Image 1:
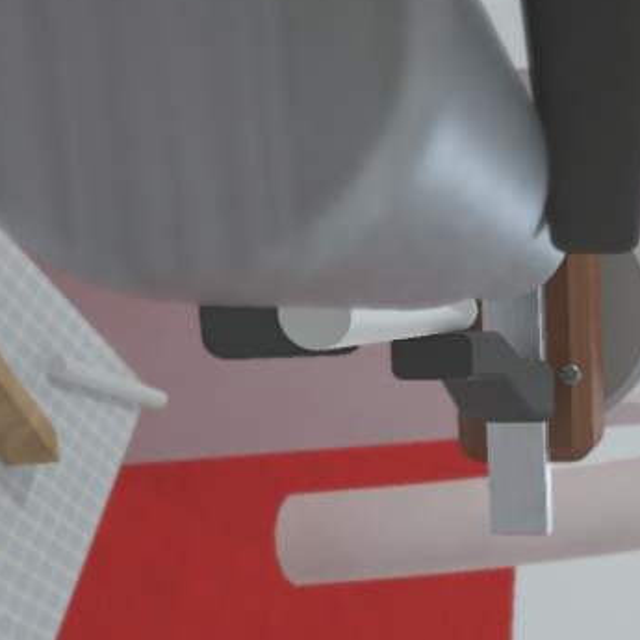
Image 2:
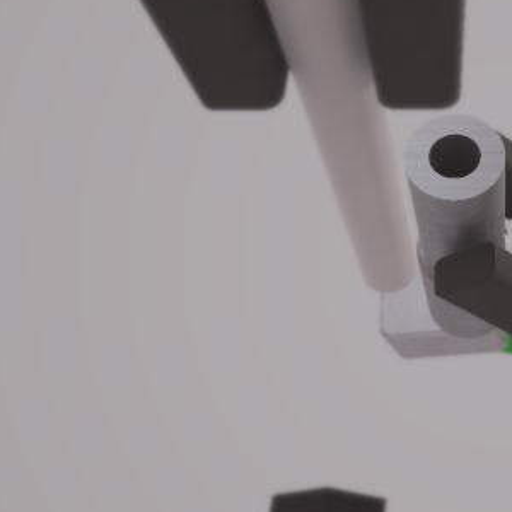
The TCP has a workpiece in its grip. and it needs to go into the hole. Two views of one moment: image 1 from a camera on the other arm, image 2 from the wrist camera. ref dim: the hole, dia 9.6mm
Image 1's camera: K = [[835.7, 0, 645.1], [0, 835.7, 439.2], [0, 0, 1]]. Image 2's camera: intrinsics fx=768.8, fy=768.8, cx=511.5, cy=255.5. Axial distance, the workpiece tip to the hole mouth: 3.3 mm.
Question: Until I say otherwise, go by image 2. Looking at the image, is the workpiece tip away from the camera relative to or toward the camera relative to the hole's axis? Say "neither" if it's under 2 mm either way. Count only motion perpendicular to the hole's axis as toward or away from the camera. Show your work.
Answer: Tip at [389, 266], hole at [454, 156]
Gap along the axis ≈ 3.3 mm
Pushed straight in, it lands at [391, 275]
Its miss has a component of 105.9 px toward the camera
Scale that way ≈ 5.0 px/mm
Offset = 105.9 / 5.0 = 21.2 mm
So: toward
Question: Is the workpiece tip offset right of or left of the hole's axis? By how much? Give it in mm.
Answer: left, 14.6 mm
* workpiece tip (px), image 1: [314, 313]
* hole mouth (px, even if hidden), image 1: [494, 223]
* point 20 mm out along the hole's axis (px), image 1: [518, 238]
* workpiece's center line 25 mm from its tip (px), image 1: [379, 311]
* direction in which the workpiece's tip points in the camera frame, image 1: [-0.01, 0.16, -0.99]
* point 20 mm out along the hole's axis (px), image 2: [448, 87]
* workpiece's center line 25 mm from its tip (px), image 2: [368, 187]
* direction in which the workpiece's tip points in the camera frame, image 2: [-0.03, 0.44, 0.90]
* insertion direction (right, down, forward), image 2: [-0.01, 0.43, 0.90]
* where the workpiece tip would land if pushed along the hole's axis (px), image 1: [304, 312]
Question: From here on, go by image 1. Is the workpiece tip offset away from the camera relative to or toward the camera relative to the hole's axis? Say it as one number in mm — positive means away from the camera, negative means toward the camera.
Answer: 20.9
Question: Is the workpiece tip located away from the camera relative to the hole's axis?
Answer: yes
